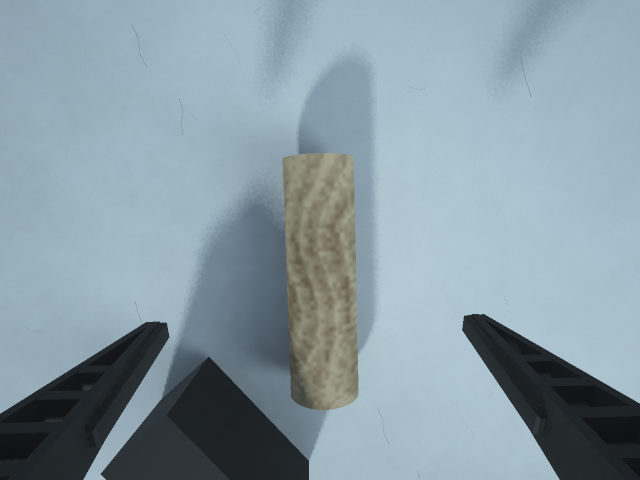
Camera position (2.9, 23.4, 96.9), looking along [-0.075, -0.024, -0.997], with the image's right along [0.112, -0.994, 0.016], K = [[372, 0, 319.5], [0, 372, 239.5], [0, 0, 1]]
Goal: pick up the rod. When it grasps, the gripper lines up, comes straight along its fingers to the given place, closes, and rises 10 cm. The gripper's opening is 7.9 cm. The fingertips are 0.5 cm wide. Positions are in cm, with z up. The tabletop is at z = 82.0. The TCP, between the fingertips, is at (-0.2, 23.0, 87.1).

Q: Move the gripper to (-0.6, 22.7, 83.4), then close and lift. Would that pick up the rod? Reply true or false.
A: true

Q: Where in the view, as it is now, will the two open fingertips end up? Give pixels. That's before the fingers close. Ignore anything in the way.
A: (215, 308) and (429, 303)
